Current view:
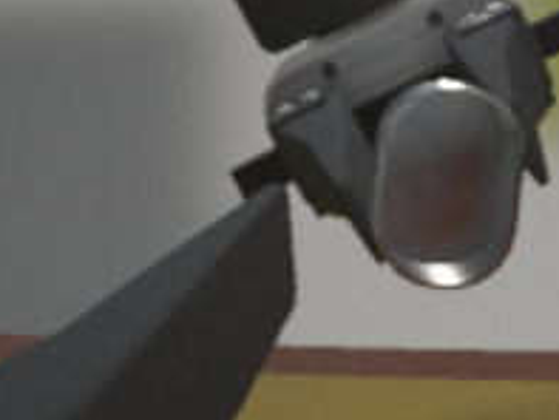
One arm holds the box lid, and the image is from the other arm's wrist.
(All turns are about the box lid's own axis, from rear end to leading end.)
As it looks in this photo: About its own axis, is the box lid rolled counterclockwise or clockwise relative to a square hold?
Clockwise
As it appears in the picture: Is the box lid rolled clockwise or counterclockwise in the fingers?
Clockwise
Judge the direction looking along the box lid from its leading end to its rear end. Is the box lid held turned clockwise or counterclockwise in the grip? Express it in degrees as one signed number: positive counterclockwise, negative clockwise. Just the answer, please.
-31.6
